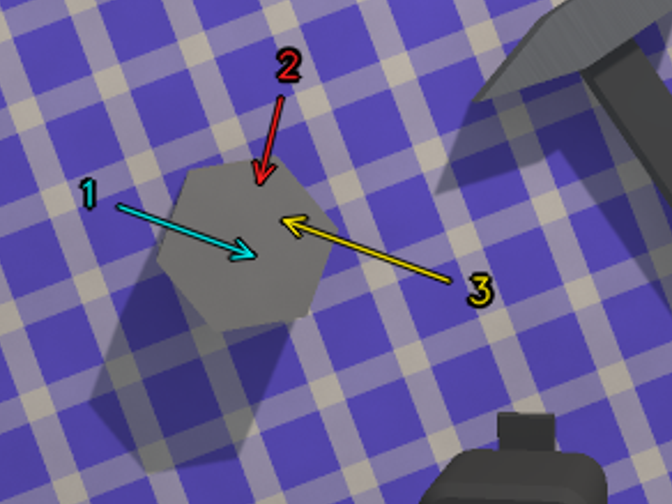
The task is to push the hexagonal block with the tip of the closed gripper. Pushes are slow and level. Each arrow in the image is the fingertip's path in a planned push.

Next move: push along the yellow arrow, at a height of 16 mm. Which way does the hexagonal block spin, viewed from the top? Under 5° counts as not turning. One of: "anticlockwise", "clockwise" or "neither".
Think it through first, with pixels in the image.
The push goes from (448, 280) to (284, 220).
In the image, it goes mostly left.
The center of mass is at (245, 241).
The push's line passes above the center of mass.
Pushing left, above the center of mass, turns it counterclockwise.
Answer: anticlockwise
